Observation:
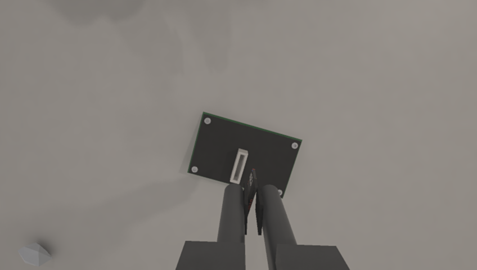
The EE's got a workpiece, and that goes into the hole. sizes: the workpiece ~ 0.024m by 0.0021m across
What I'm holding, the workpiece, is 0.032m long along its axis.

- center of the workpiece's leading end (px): (249, 181)
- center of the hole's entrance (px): (238, 168)
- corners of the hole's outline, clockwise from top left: (240, 154), (245, 155), (237, 181), (233, 180)
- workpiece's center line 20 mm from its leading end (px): (250, 193)
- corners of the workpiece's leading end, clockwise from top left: (252, 168), (254, 169), (246, 194), (244, 194)
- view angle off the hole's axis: 17°
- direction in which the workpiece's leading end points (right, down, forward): [0.01, -0.22, 0.97]

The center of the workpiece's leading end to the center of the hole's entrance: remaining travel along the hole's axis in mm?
Unclear from this far: about 20 to 42 mm. A closer look would settle it.
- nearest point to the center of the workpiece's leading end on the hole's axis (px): (238, 178)
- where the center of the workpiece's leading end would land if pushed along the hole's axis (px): (248, 170)

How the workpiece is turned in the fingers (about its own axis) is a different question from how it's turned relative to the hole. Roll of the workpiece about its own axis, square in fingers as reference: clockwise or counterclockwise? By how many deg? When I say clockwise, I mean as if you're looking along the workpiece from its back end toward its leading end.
clockwise, 14°

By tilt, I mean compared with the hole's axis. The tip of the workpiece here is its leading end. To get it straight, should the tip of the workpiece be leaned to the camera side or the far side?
Lean it 4° to the far side.

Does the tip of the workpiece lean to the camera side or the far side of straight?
It leans to the camera side, by 4°.

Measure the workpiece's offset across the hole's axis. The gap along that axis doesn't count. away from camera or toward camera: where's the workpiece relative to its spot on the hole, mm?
away from camera, 3 mm

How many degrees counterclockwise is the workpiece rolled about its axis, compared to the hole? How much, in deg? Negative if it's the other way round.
0

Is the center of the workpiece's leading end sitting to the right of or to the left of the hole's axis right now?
right

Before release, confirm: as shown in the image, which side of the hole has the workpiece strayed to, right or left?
Right
